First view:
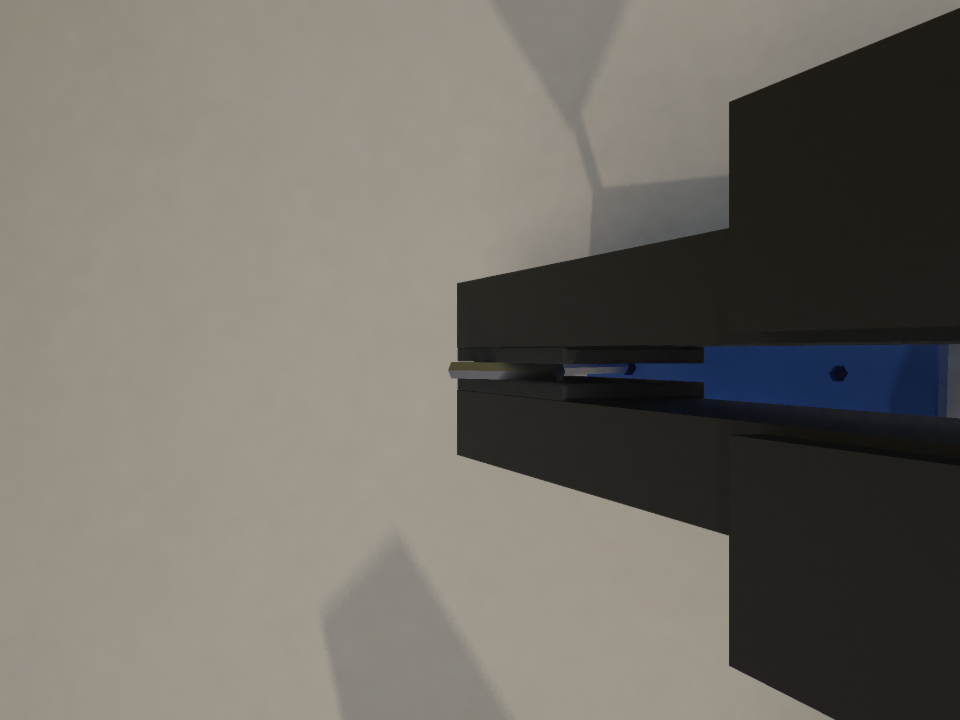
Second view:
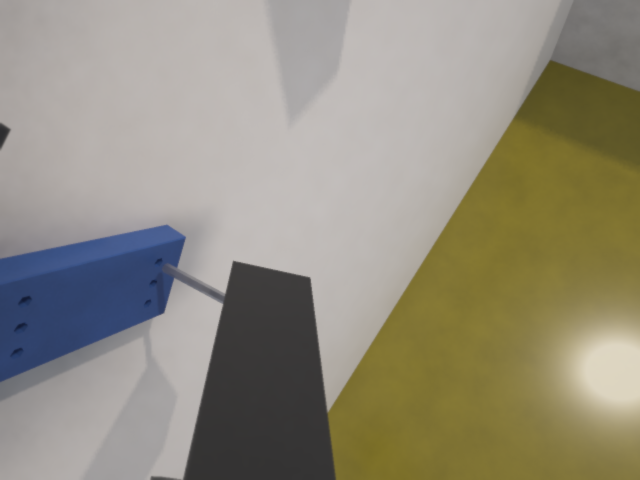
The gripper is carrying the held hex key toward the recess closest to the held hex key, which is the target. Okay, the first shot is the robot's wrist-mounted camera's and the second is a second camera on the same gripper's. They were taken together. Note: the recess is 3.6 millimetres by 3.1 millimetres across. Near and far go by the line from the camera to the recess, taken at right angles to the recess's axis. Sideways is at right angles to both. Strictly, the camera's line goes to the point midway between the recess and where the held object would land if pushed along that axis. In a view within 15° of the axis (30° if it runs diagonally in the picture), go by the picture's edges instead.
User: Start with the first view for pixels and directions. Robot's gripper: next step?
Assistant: Swing the held hex key's rear end 5 degrees up in the image, pivoting on its tip. Then slide it straight in.
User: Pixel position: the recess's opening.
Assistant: (628, 367)
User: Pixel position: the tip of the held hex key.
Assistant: (622, 366)
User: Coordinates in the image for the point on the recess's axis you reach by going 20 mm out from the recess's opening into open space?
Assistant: (584, 360)
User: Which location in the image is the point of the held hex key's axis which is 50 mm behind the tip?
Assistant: (480, 369)
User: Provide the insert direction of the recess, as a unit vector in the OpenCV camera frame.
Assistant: [0.57, 0.09, 0.82]
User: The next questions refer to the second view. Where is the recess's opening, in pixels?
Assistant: (158, 262)
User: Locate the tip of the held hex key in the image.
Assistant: (164, 267)
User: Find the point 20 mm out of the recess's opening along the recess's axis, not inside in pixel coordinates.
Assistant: (203, 293)
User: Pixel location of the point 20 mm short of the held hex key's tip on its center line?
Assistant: (213, 293)
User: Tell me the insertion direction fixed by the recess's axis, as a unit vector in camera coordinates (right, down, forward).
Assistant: [-0.82, -0.47, 0.33]
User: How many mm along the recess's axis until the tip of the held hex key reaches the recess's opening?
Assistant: 2.9 mm
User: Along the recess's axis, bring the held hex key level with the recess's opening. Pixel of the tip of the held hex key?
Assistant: (158, 262)
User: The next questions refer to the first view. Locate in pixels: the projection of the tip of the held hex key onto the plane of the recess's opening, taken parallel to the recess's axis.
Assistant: (628, 367)
